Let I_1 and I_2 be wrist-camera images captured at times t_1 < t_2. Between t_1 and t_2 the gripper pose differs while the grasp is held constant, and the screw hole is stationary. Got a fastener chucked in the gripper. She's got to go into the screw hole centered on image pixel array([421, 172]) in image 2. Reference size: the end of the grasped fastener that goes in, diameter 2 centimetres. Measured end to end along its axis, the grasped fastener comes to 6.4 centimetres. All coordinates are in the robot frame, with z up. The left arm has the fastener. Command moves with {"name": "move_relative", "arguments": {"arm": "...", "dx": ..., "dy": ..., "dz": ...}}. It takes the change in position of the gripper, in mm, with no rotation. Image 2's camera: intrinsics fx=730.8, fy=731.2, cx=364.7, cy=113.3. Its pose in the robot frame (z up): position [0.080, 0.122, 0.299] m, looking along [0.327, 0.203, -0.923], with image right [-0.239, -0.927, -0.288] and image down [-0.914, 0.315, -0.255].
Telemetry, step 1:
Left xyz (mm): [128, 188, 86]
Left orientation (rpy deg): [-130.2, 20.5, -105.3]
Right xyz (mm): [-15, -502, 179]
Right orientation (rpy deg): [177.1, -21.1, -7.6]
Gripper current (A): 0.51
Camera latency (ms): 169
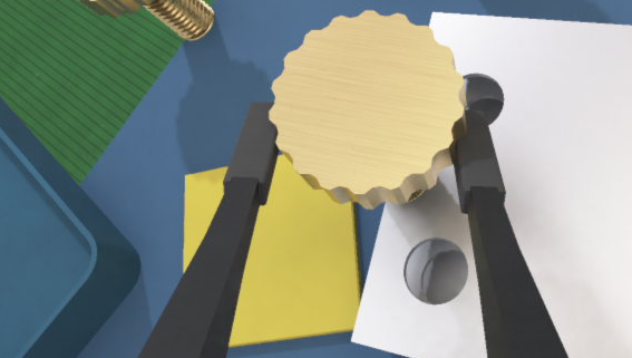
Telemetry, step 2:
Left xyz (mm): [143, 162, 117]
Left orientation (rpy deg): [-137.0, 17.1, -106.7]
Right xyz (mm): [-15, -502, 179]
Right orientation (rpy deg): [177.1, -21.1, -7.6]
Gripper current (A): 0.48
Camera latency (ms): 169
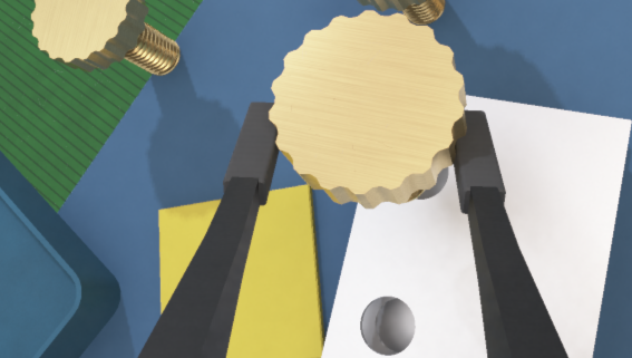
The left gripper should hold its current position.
{"name": "move_relative", "arguments": {"arm": "left", "dx": 0, "dy": 0, "dz": 0}}

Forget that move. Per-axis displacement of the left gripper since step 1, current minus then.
[15, -26, 31]

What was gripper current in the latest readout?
0.48 A

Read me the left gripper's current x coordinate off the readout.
143
